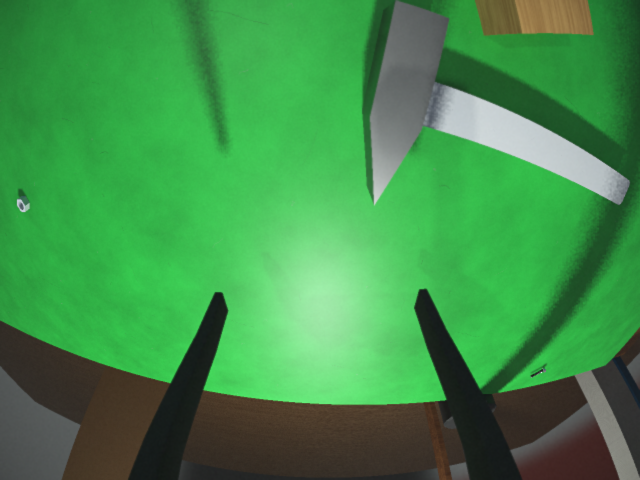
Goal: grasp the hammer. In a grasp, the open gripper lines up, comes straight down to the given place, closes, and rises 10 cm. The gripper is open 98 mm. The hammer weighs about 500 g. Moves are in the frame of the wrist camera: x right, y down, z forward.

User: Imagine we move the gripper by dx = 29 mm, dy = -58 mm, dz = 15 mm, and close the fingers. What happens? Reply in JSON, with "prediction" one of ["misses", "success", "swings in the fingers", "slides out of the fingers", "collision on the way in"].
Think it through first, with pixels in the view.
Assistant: Open fingertips: (283, 192) and (453, 192)
Their height above the table: 17 mm
Way in: clear.
The fingers overlap it by 9 mm from their tips.
Width at the pads: 6 mm
Once gripped, the pads press on it about 15° from head-on.
Weight: about 500 g
Center of mass: (422, 95), 57 mm horizontally from the middle of where it's gripped
That's more twist than the pads can resist.
Answer: {"prediction": "swings in the fingers"}

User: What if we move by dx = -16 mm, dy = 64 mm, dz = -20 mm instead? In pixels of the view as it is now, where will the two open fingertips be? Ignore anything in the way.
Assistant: (197, 422) and (387, 428)

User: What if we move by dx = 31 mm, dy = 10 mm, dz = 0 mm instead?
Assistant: (285, 324) and (467, 314)

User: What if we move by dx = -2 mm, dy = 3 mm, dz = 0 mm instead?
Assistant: (221, 307) and (411, 305)

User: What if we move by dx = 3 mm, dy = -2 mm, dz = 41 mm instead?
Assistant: (250, 286) and (401, 283)

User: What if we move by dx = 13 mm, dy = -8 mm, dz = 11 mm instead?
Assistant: (254, 284) and (432, 279)

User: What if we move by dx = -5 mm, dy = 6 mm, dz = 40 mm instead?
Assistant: (238, 298) and (389, 297)
